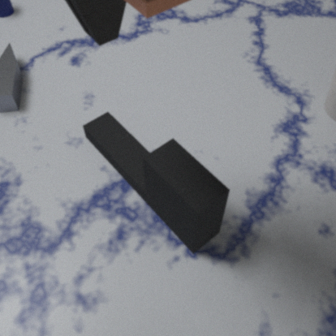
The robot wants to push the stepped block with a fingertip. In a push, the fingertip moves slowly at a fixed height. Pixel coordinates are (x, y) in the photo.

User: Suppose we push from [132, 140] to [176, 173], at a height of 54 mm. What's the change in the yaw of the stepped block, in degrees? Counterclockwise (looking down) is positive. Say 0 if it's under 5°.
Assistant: 0
